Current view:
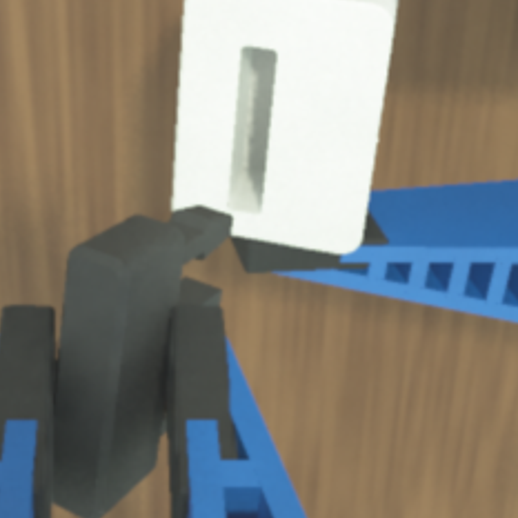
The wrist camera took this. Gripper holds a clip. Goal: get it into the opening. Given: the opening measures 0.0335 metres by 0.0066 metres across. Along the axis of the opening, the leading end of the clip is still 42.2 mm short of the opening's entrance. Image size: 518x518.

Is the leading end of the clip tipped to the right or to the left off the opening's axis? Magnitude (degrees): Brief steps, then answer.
Leading end at [202, 301]
30 mm back along its center line: [90, 383]
If it were straight, that would be at [153, 440]
The difference has a component of 78.1 px to the left
At about 7.99 px/mm, that's 78.1 / 7.99 = 9.8 mm
Its back end leans asin(9.8 / 30) = 19° that way, so its leading end points to the right
Answer: right, 19°
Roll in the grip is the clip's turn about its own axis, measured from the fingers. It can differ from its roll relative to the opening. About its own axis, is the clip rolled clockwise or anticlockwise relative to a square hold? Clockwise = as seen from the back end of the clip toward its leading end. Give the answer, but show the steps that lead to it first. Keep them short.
Across its leading end, its midline runs from [184, 295] to [221, 308]
Square in the fingers, that would run from [184, 297] to [221, 306]
So it's rolled about 7° clockwise
Answer: clockwise
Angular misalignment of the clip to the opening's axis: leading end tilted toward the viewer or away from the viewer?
away
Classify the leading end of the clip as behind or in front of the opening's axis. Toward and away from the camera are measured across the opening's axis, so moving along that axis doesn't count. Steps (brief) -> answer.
Leading end at [202, 301], opening at [251, 132]
Gap along the axis ≈ 42.2 mm
Pushed straight in, it lands at [250, 167]
Its miss has a component of 33.1 px away from the viewer
Scale that way ≈ 4.84 px/mm
Offset = 33.1 / 4.84 = 6.8 mm
Answer: behind
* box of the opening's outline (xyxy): [226, 44, 278, 215]
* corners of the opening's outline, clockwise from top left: [240, 44], [278, 49], [261, 215], [226, 209]
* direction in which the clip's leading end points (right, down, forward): [0.51, -0.18, 0.84]
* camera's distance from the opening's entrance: 20.1 cm
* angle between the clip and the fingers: 39°
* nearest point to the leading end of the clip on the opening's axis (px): [202, 261]
